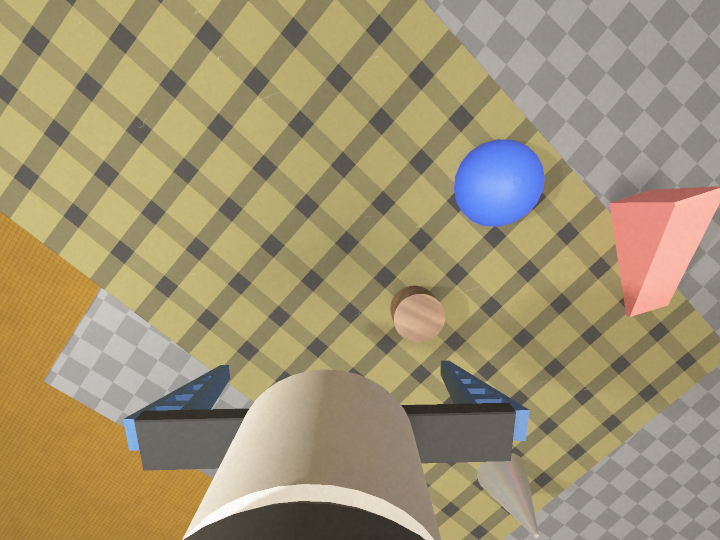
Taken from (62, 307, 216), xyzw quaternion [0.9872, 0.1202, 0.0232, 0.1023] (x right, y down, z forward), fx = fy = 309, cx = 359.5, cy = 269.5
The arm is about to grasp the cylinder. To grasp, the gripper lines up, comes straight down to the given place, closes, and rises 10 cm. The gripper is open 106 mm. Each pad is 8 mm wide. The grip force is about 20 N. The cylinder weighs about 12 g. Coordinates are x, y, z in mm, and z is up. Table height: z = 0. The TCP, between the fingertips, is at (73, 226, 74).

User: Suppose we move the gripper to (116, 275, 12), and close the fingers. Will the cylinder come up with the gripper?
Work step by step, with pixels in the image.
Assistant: Open fingertips: (340, 271) and (496, 269)
Their height above the table: 12 mm
Way in: clear.
Between the pads: nothing. They close 10 mm to the side of it.
Answer: No

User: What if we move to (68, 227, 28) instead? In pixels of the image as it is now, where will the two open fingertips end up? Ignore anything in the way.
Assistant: (249, 330) and (414, 327)

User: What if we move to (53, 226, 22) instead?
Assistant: (231, 323) and (391, 321)

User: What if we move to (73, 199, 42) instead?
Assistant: (242, 383) and (413, 379)

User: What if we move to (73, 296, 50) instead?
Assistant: (268, 230) and (466, 228)

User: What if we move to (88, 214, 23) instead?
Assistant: (279, 351) and (436, 348)

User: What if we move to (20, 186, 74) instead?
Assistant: (113, 418) and (320, 413)

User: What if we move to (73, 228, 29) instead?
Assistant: (257, 331) and (422, 328)
